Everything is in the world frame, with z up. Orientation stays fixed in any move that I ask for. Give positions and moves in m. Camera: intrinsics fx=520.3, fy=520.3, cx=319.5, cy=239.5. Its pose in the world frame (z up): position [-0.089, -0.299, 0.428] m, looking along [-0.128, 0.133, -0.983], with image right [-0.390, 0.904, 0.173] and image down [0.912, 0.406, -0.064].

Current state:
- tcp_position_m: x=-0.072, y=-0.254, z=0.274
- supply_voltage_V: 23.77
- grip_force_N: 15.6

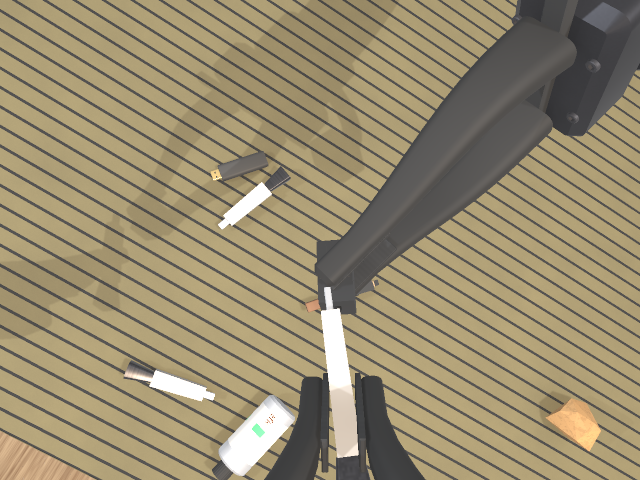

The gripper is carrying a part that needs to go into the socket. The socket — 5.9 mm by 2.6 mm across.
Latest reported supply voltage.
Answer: 23.77 V
